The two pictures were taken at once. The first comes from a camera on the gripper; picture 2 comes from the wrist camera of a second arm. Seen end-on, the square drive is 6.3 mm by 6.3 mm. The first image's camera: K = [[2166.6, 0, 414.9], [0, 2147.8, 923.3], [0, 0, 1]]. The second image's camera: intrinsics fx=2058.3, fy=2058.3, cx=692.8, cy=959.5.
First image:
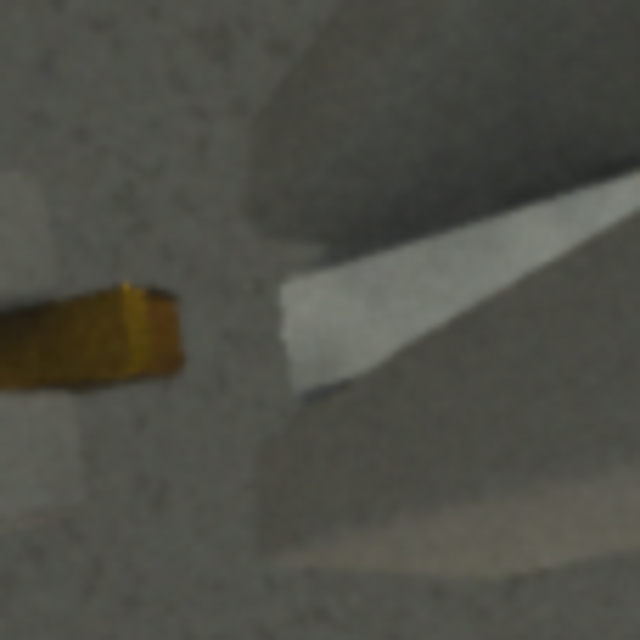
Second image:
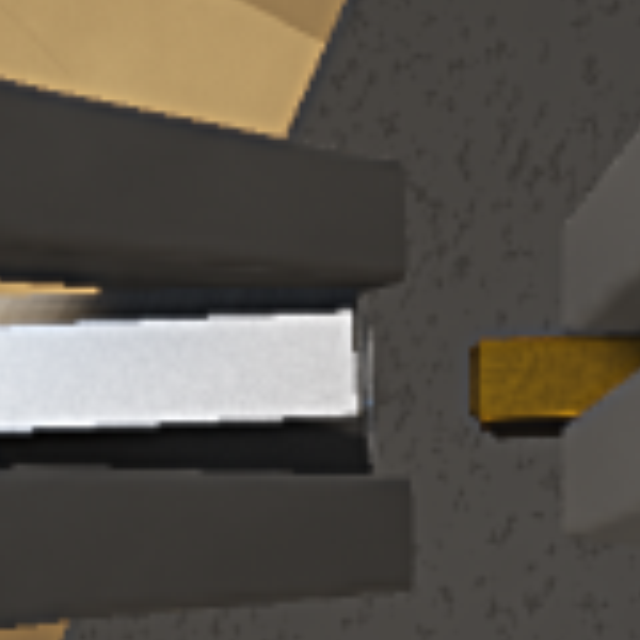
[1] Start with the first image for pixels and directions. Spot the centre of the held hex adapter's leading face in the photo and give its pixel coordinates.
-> [340, 351]
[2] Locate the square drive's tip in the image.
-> [164, 328]
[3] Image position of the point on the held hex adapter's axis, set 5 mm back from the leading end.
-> [394, 336]
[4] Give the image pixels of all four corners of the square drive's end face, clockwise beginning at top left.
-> [139, 289], [179, 294], [189, 365], [149, 363]
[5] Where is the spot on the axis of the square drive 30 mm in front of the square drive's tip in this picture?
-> [536, 251]
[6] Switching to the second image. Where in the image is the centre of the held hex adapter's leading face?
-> [367, 379]
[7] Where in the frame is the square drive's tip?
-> [475, 389]
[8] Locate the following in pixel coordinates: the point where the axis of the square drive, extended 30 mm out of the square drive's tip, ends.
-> [103, 398]
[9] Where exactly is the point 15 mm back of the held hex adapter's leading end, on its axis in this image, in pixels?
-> [183, 386]
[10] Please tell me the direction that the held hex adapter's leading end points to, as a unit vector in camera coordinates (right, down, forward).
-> [1.00, -0.05, 0.04]
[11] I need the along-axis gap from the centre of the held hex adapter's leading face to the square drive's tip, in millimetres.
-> 10.4
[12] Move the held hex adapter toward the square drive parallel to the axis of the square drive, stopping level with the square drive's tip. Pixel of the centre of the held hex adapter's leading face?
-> [492, 375]
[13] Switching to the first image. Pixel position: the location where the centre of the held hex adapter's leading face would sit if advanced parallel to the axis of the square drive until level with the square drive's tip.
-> [222, 374]
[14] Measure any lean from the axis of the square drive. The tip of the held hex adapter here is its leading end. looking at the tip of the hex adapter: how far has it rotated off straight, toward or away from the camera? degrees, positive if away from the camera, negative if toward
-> +7°
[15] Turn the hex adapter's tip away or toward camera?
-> toward
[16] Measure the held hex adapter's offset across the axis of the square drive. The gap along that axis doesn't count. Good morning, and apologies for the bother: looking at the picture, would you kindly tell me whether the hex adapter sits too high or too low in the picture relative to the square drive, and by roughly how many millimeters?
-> Too low, by 4.1 mm
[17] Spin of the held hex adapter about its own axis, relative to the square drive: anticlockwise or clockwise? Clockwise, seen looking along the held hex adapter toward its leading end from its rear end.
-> Clockwise
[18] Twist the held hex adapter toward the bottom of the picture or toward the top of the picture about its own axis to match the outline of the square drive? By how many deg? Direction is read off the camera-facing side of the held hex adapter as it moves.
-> 36° down
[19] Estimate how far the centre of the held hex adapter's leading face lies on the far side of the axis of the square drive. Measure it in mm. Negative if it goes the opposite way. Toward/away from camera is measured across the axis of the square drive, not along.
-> 6.6
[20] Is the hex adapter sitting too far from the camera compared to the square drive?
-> Yes
